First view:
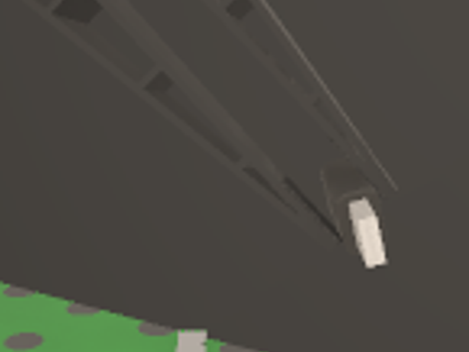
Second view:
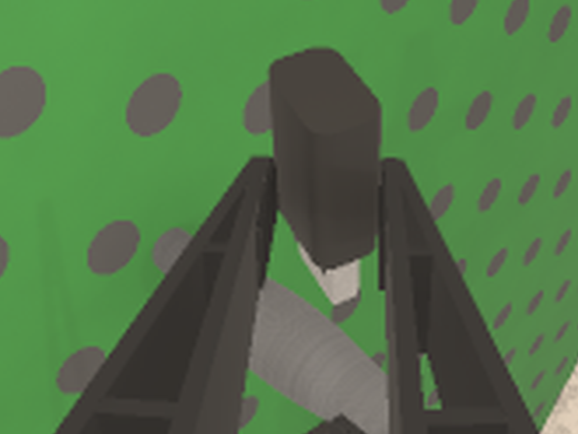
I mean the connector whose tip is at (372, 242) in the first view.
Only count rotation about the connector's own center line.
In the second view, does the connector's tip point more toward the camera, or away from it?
away
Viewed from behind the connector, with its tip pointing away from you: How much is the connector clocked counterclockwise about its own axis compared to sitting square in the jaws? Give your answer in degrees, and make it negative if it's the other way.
29
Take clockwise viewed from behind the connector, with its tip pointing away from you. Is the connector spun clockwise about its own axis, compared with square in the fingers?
no
